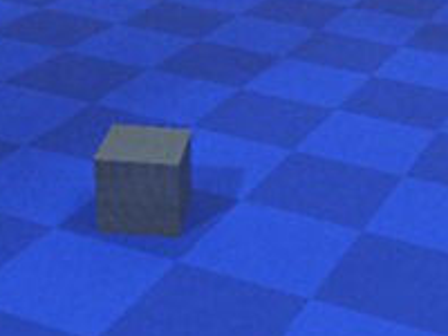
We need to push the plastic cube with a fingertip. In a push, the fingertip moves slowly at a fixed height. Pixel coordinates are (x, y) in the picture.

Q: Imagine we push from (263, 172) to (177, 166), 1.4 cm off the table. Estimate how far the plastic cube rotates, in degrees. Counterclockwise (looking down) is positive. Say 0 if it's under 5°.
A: 31
